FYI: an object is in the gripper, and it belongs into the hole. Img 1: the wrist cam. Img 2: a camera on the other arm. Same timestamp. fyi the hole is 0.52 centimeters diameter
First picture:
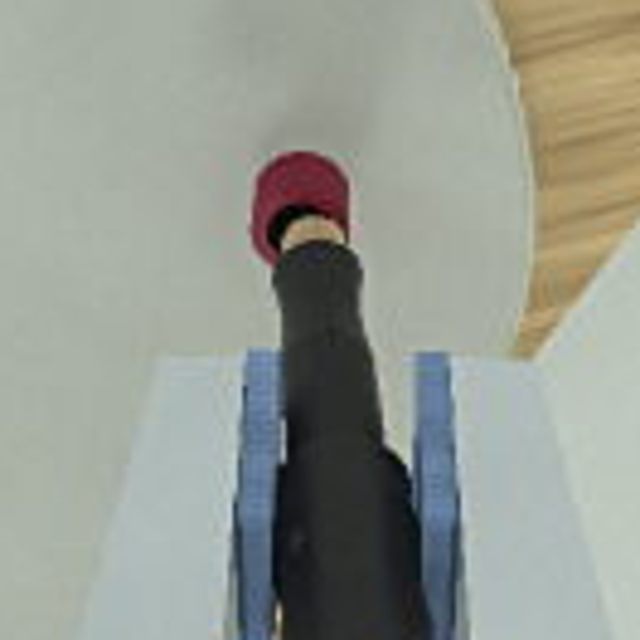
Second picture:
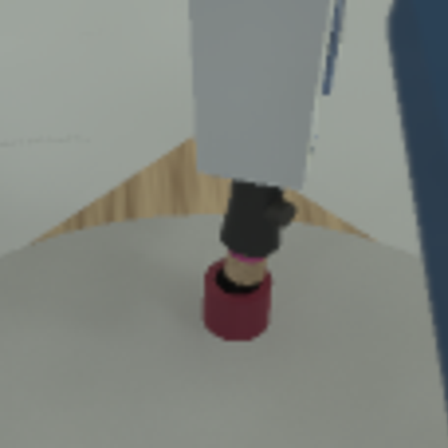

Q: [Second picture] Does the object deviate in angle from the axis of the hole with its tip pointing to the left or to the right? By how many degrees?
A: 4 degrees left

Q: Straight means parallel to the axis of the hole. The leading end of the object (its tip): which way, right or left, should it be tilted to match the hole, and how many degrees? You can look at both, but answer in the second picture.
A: Right, 4°

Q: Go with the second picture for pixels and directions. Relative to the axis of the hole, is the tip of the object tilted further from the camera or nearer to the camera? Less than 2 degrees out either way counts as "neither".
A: nearer

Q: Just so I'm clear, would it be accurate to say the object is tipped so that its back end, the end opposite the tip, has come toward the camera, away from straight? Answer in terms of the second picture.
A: No

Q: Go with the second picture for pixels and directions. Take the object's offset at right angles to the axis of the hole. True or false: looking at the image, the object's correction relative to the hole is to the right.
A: False

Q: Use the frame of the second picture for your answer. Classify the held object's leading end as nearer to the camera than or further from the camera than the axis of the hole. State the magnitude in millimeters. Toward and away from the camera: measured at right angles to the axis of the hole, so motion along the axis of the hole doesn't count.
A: 1 mm further

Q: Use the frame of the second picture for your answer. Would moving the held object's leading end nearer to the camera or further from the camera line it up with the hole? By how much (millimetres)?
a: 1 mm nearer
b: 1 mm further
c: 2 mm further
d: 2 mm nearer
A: a
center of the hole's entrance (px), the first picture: (300,232)
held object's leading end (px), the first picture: (313,240)
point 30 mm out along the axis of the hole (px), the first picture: (289,470)
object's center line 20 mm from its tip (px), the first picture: (331,404)
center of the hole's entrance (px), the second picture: (238,279)
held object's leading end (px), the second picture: (244,272)
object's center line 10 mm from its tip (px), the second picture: (255,201)
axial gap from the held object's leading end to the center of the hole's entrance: 0 mm
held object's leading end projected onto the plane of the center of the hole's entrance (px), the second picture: (244,274)
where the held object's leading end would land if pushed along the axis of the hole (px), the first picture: (313,238)
